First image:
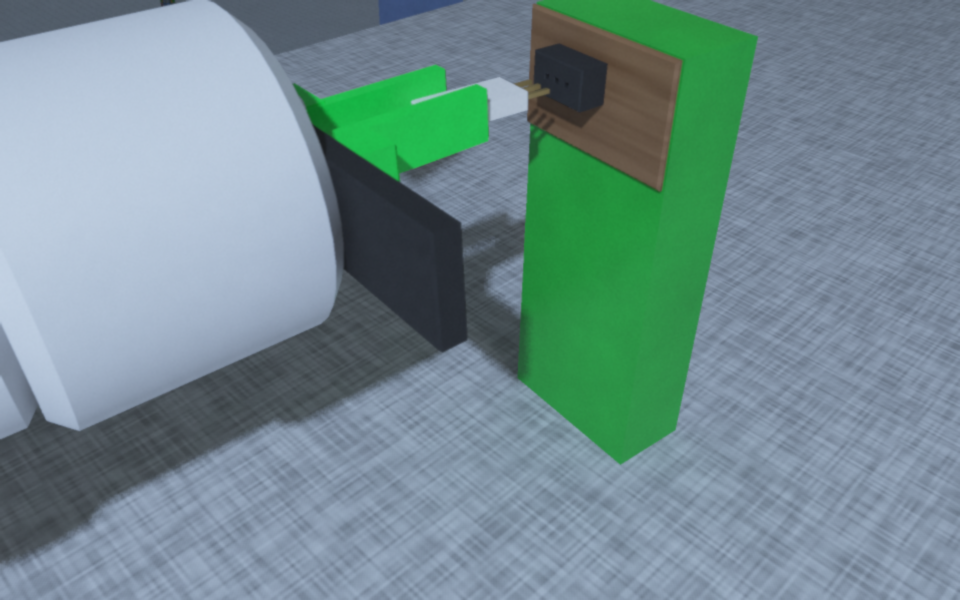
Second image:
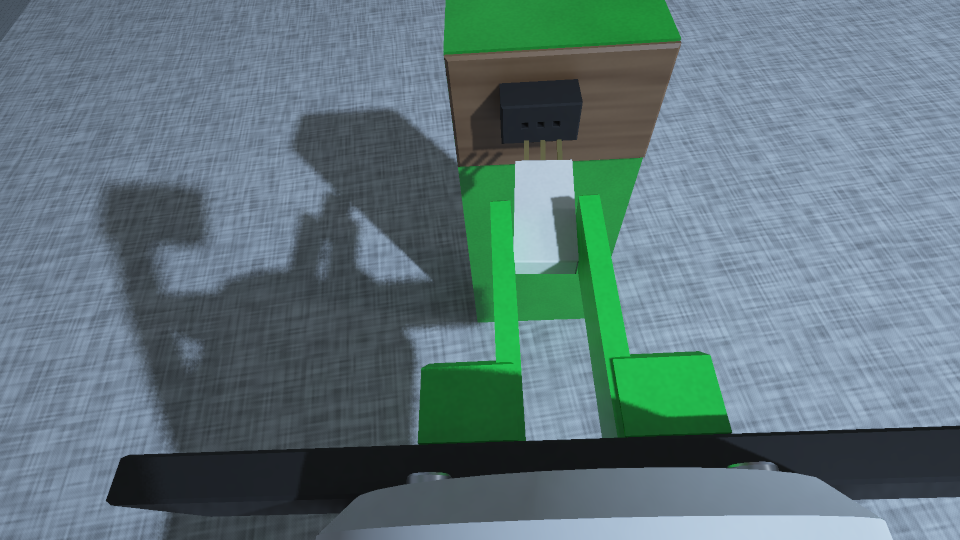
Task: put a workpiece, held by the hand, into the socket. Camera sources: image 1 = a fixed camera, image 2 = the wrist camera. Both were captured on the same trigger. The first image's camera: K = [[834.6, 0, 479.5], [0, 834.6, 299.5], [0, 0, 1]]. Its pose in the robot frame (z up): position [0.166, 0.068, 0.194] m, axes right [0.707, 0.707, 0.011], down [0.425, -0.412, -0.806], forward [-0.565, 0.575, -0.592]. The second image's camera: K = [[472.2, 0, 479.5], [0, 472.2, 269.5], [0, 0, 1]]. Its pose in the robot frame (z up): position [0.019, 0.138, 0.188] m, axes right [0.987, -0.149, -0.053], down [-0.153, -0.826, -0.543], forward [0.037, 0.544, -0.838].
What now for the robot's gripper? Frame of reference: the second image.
Tilt the workpiece's back end 4° right, pivoting on its leading end. Then push it straight in.
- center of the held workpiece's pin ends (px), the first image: (539, 86)
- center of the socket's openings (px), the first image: (556, 81)
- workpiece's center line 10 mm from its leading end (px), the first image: (505, 95)
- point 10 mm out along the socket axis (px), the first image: (524, 90)
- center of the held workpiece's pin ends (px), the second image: (542, 141)
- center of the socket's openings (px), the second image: (540, 125)
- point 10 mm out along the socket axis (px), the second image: (544, 156)
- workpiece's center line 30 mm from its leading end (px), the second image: (545, 258)
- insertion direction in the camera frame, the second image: [-0.02, -0.84, 0.54]
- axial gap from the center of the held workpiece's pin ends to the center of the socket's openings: 5.4 mm
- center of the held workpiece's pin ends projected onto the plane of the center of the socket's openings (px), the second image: (540, 125)
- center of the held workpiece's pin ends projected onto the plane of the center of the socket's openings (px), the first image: (556, 81)

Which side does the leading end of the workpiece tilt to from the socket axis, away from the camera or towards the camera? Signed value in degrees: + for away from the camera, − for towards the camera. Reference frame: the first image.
-4
